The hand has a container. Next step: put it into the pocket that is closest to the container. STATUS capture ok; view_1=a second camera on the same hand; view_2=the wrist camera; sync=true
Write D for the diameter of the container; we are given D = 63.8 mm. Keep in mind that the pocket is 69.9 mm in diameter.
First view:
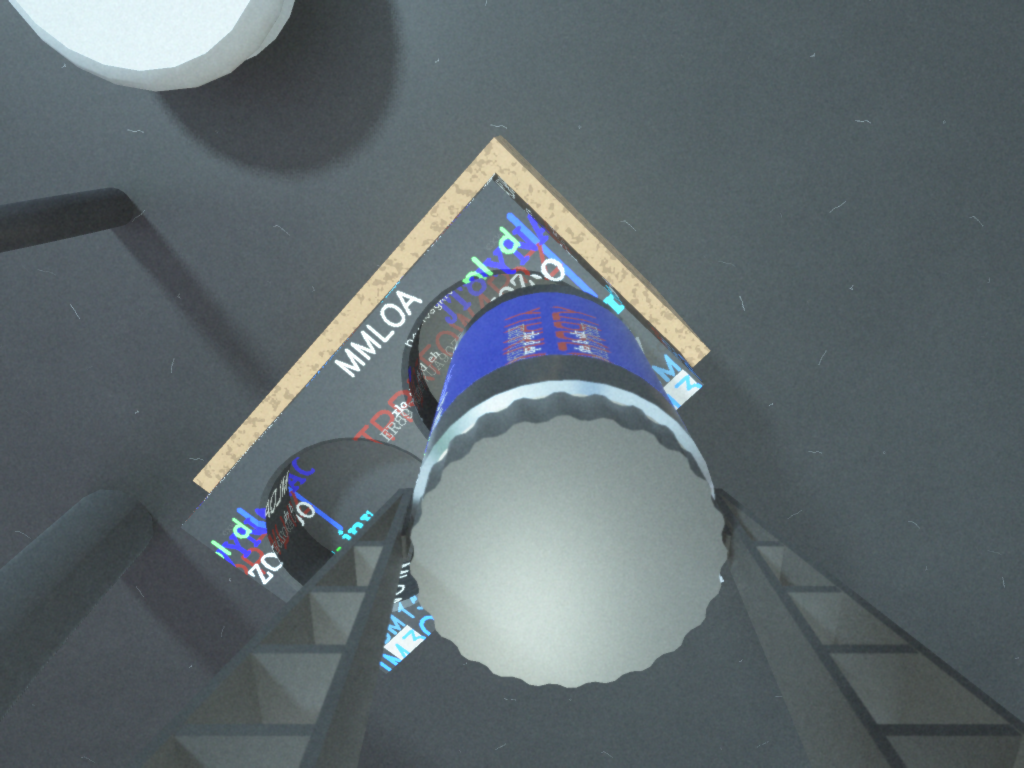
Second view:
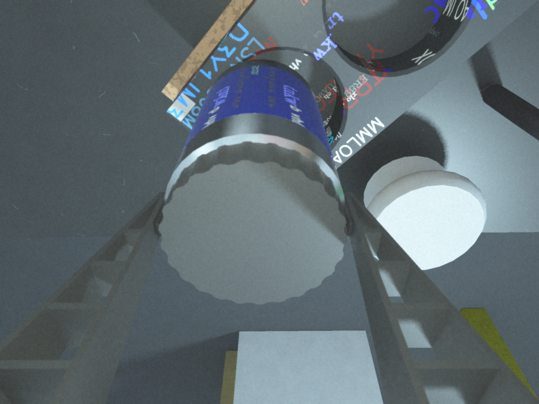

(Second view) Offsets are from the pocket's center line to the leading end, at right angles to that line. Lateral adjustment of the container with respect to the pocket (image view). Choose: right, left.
Right
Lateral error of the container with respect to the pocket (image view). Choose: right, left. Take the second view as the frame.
Left
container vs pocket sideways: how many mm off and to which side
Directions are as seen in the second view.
11.5 mm, left
